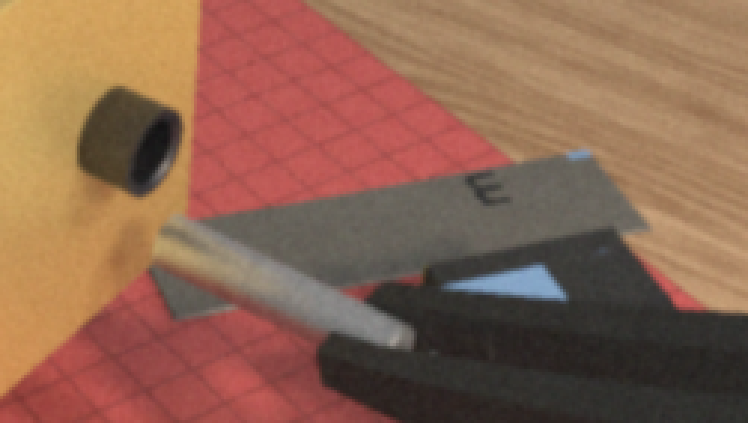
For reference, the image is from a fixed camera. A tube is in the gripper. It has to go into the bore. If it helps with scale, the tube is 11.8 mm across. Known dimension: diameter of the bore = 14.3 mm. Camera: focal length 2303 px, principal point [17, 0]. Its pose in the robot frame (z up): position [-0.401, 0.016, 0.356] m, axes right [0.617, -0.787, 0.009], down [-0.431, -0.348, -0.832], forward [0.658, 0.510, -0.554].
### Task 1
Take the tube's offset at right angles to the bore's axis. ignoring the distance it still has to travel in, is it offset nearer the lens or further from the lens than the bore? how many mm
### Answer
further from the lens, 22.7 mm

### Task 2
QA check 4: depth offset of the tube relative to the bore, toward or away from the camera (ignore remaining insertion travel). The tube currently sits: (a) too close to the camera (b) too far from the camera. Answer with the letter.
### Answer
b
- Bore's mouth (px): [155, 153]

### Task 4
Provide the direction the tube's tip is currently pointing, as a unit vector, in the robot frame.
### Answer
[0.00, 1.00, 0.00]

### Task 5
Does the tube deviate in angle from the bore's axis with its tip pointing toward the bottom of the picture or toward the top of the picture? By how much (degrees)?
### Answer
0°

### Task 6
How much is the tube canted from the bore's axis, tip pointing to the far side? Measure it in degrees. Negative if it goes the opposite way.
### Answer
0

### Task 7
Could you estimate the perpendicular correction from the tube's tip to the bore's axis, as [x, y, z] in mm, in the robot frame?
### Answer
[-6.2, 0.0, 26.5]

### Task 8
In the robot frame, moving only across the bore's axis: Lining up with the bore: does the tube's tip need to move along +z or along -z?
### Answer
+z

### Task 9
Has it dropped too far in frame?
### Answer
Yes

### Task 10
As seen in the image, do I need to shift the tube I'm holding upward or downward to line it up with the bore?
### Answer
upward
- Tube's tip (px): [167, 240]
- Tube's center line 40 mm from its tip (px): [332, 321]
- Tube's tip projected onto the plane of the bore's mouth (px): [167, 240]

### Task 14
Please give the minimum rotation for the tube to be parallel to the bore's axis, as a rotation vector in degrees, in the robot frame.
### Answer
[0, 0, 0]
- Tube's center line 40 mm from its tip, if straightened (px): [332, 321]
